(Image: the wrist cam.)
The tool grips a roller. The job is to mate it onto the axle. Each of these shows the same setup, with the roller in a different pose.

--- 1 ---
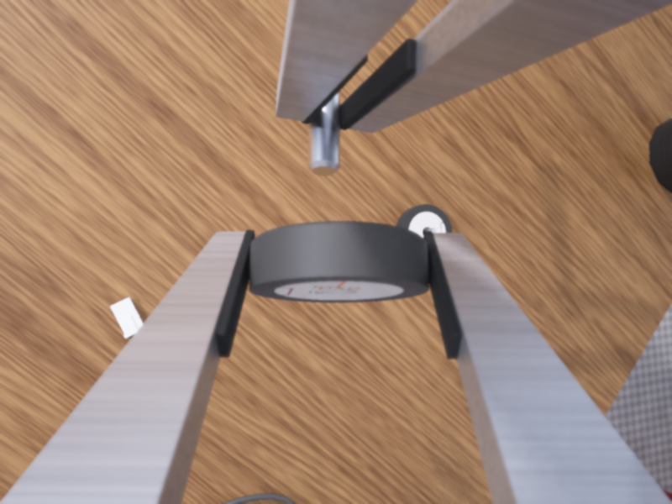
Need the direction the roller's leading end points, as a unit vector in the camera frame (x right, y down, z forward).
[0.00, -0.98, 0.22]
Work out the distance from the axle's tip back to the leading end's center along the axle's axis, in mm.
19.8 mm

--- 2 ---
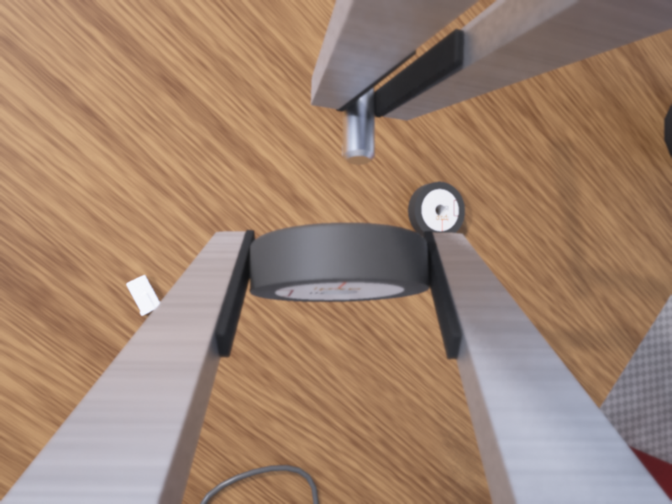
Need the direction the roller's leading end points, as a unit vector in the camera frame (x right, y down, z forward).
[-0.02, -0.98, 0.21]
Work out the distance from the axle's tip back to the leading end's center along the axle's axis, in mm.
22.2 mm

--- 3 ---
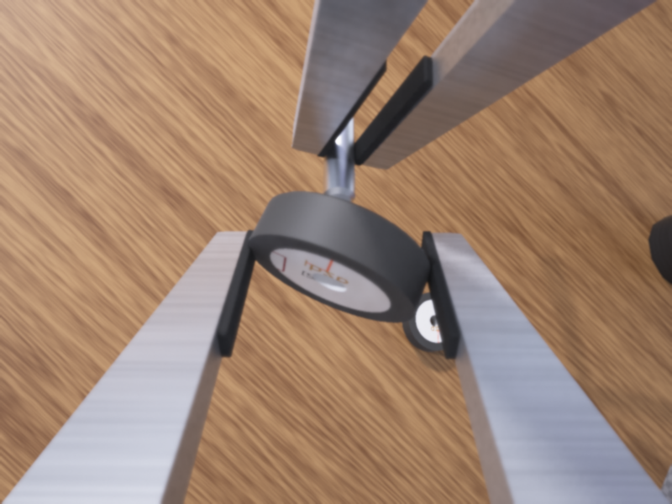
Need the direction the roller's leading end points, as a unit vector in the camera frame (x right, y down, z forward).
[0.39, -0.86, 0.34]
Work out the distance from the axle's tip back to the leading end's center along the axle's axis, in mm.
11.1 mm

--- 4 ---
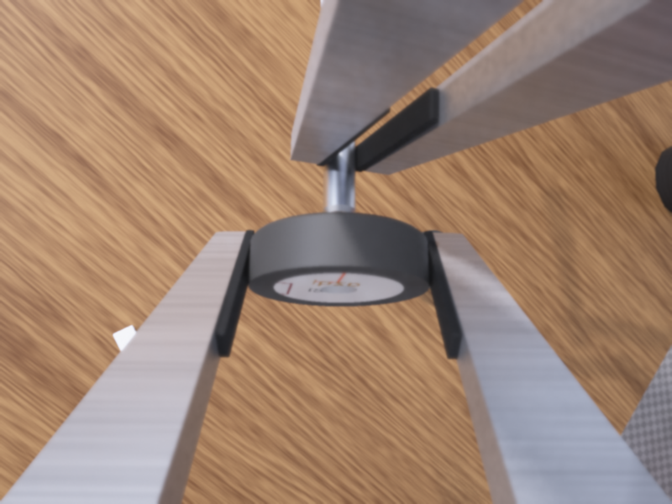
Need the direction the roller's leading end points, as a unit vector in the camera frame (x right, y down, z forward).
[0.01, -0.96, 0.30]
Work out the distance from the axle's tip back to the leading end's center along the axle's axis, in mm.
7.3 mm

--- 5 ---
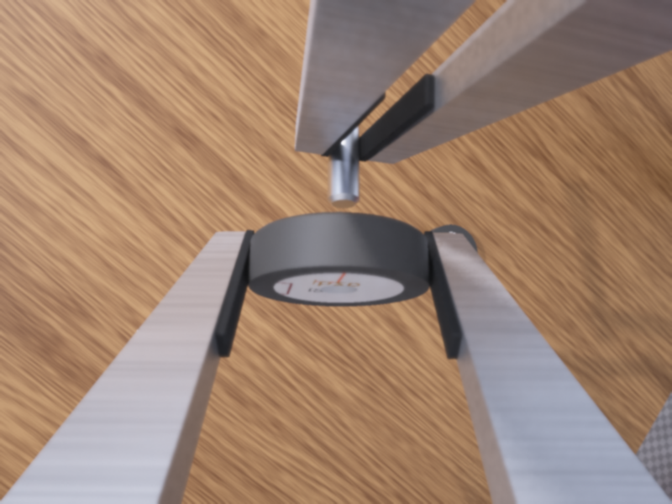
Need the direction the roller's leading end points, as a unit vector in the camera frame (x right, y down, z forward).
[0.01, -0.96, 0.30]
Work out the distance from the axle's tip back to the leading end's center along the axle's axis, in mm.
11.0 mm

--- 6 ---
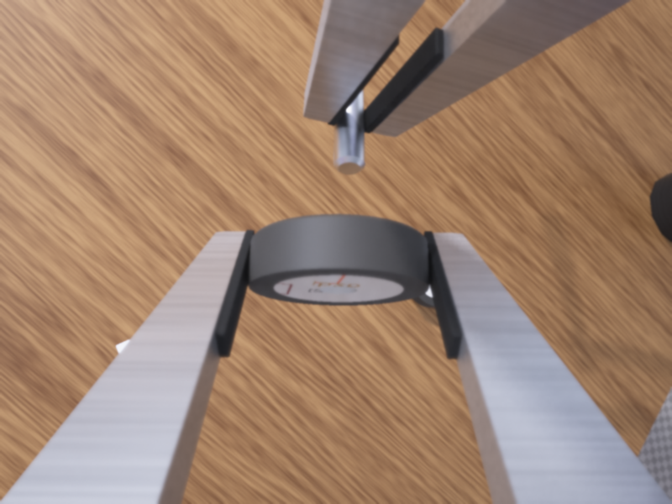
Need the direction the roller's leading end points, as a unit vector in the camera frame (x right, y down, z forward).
[0.01, -0.96, 0.28]
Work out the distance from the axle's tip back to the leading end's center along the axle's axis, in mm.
21.5 mm
